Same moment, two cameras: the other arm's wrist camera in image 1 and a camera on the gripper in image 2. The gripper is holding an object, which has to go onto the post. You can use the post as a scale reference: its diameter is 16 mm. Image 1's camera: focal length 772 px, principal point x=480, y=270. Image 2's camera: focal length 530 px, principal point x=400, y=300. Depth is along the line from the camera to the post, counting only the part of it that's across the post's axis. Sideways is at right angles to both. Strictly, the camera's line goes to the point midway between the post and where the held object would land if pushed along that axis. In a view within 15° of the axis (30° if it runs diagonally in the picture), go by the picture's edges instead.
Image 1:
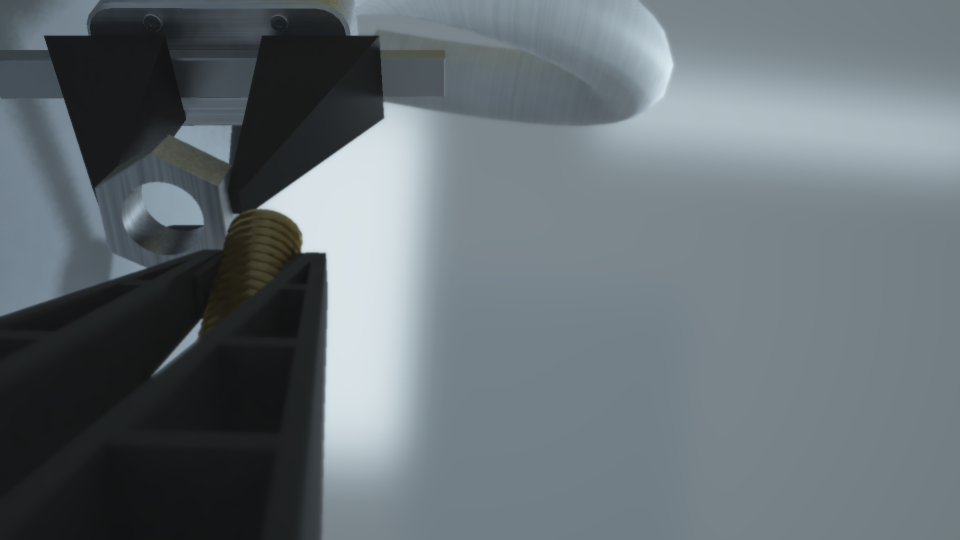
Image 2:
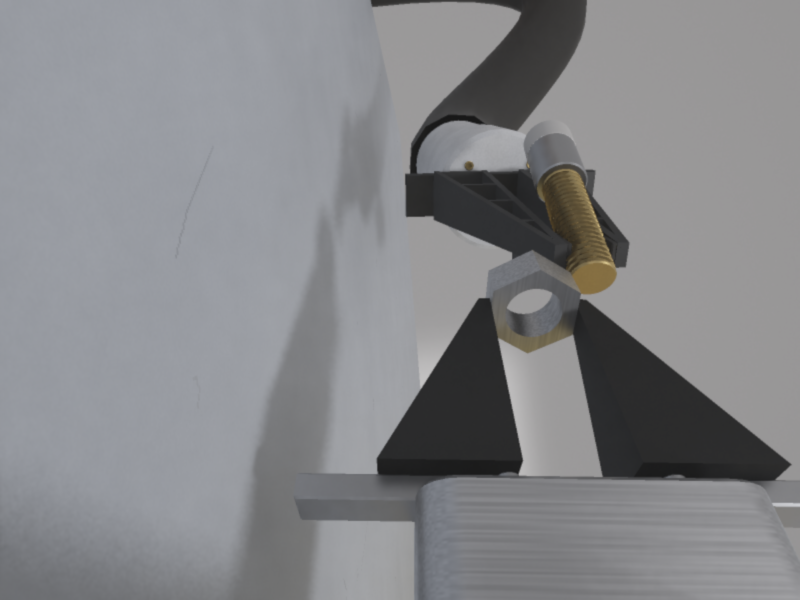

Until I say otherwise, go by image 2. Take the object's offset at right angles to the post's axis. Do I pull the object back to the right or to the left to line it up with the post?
right

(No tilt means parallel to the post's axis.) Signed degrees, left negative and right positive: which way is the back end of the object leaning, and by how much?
+5°

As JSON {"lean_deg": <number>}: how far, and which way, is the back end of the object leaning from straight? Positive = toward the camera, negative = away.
{"lean_deg": 15}

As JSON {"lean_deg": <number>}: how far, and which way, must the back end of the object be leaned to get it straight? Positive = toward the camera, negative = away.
{"lean_deg": -15}
